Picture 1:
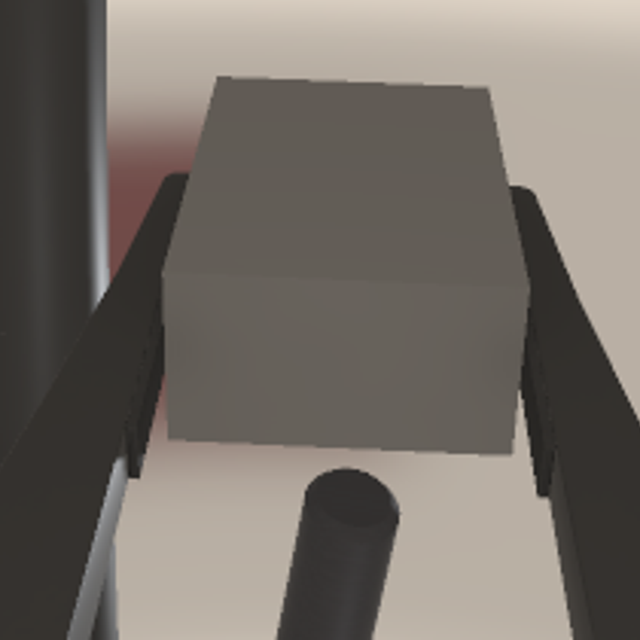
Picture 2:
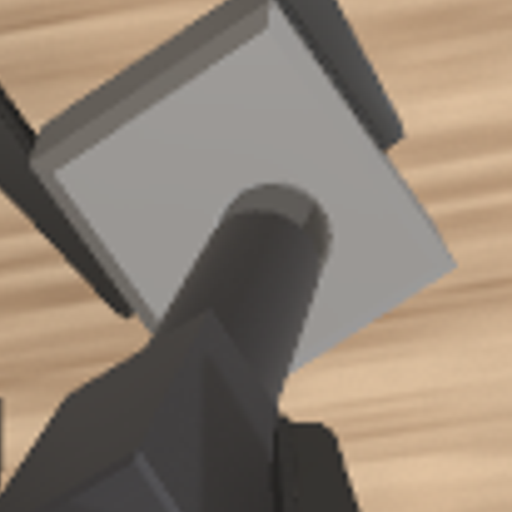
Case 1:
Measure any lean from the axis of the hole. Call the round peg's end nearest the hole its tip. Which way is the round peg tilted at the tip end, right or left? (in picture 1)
Right
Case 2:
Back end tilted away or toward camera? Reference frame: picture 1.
toward
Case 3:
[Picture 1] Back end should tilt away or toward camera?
away
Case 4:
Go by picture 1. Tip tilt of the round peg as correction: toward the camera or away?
As correction, the tip should be tilted 6.5° toward the camera.
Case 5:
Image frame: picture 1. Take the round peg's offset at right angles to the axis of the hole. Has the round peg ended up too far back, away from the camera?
No
